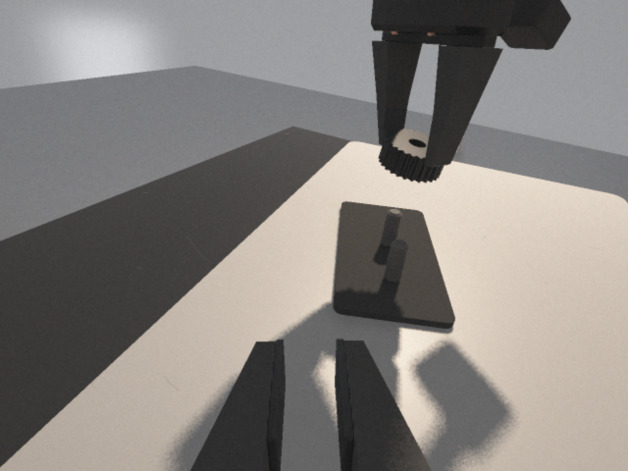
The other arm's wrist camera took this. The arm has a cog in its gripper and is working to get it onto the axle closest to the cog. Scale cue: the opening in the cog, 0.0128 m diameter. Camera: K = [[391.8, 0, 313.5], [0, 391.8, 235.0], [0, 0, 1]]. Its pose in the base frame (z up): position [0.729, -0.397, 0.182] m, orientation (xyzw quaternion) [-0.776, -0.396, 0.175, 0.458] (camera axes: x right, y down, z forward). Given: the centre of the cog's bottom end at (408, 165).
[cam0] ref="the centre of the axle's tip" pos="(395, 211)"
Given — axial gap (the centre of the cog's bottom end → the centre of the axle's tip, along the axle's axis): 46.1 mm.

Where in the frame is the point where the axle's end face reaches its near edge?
(394, 213)

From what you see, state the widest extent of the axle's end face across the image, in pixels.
11

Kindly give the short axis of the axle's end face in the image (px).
5

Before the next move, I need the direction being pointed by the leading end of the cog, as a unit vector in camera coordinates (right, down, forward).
[-0.18, 0.76, 0.62]

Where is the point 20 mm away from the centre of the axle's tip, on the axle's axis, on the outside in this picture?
(400, 189)

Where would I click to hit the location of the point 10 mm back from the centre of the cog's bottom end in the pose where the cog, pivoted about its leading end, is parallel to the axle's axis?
(411, 152)

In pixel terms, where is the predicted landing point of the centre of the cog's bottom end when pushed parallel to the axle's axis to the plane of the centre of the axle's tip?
(396, 221)

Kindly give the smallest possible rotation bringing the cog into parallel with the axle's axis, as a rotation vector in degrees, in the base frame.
[-1, -9, 0]

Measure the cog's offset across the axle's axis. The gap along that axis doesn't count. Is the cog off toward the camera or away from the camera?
toward the camera

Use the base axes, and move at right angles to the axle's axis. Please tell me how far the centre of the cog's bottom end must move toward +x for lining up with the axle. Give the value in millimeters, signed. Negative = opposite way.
-11.8

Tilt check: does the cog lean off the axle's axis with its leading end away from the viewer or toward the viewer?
Away

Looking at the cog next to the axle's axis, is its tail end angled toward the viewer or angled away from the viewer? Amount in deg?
6° toward

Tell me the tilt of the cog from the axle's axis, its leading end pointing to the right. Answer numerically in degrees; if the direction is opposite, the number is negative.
-7

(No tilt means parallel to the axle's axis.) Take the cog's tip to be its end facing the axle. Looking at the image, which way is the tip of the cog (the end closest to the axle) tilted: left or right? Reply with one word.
left

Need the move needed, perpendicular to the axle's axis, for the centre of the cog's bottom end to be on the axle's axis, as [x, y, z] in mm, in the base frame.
[-11.8, 12.4, 0.0]

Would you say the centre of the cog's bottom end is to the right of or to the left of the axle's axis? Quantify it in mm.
2.5 mm right

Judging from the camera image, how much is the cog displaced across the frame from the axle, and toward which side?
2.5 mm toward the right
